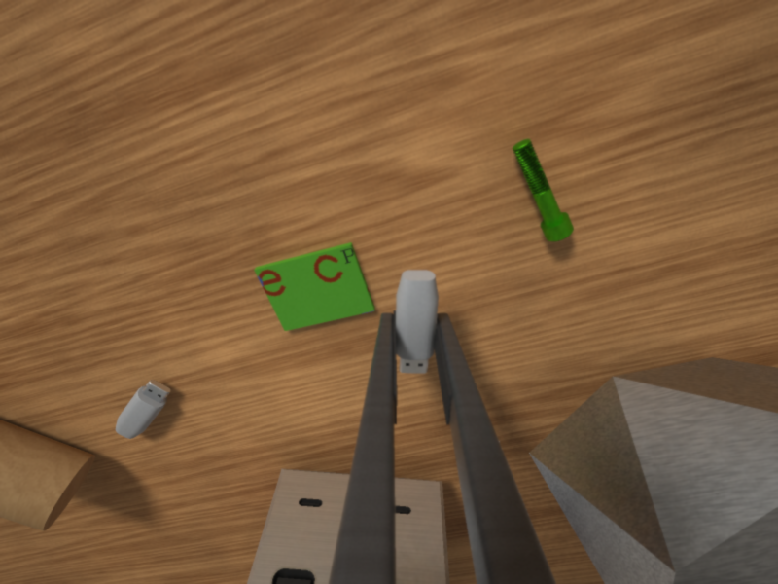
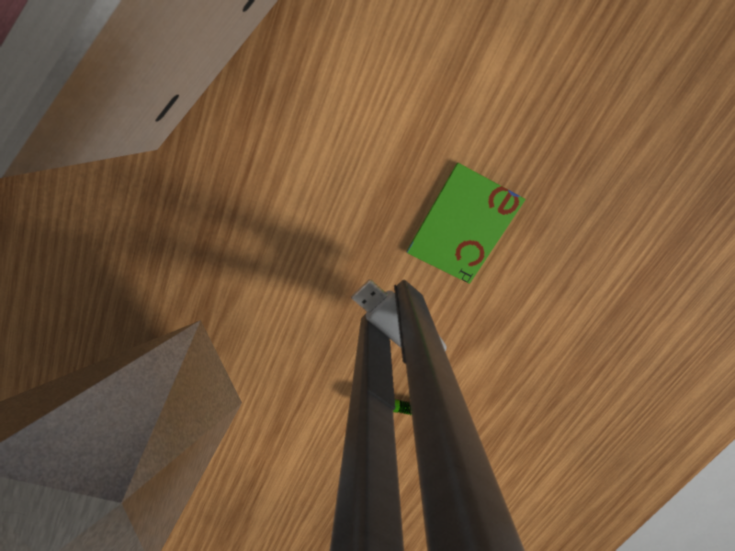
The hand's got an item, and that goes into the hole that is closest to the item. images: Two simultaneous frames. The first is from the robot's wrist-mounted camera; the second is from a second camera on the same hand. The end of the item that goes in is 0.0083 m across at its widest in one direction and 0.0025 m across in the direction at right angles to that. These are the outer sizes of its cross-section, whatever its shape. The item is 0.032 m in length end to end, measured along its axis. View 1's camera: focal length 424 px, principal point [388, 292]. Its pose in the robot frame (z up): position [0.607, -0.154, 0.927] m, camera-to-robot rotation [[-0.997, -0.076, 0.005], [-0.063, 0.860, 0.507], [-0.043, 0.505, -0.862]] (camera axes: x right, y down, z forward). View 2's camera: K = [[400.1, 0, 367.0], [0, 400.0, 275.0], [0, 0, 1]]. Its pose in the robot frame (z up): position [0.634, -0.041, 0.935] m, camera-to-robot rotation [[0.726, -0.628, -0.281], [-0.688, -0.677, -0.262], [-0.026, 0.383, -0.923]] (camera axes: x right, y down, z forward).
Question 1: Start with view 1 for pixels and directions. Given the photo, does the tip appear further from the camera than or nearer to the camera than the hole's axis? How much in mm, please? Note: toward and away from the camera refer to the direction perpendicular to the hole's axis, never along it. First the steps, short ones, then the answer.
View 1: tip at [413, 370], hole at [399, 509]
View 2: tip at [360, 288], hole at [167, 108]
Let g be the gap along the axis, d the offset away from view 1's camera, and s the offset to the right in view 1
s ≈ -0.9 mm
In view 1 it looks 36.3 mm out along the axis: 0.54 g + 0.84 d = 36.3
In view 2 it looks 63.0 mm out along the axis: 0.95 g + 0.3 d + 0.08 s = 63.0
Solving: g = 66.2 mm, d = 0.7 mm
=> 0.7 mm further
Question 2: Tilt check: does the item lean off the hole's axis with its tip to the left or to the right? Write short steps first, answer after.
Tip at [413, 370]
30 mm back along its center line: [418, 280]
If it were straight, that would be at [424, 281]
The difference has a component of 6.0 px to the left
At about 3.92 px/mm, that's 6.0 / 3.92 = 1.5 mm
Its tail end leans asin(1.5 / 30) = 3° that way, so its tip points to the right
=> right
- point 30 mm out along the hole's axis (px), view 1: [406, 455]
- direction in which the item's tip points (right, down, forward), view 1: [-0.01, 0.86, 0.51]
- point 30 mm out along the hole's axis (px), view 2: [261, 199]
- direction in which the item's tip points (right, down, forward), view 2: [-0.72, -0.64, -0.25]
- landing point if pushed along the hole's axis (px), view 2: [171, 105]
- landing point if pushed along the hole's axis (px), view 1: [397, 507]
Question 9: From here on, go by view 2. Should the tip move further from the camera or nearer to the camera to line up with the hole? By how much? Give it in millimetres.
0.6 mm nearer
